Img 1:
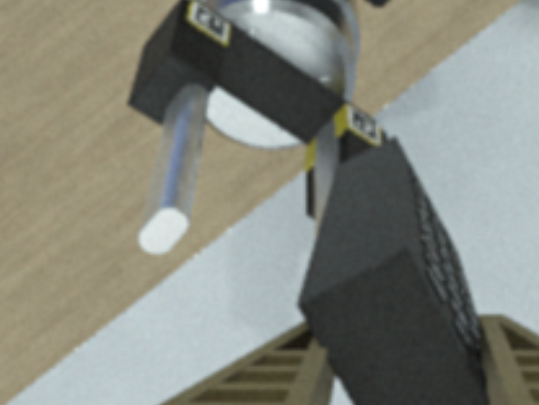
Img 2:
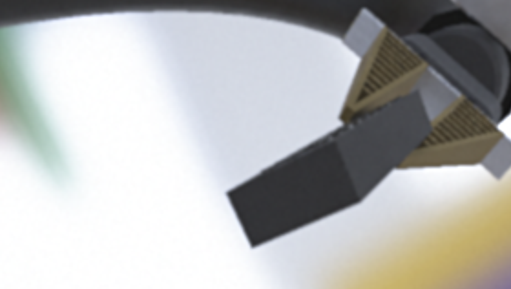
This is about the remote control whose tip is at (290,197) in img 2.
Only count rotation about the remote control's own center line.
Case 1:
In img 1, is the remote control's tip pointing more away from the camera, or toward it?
Away
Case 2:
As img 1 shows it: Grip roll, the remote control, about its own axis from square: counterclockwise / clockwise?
Counterclockwise
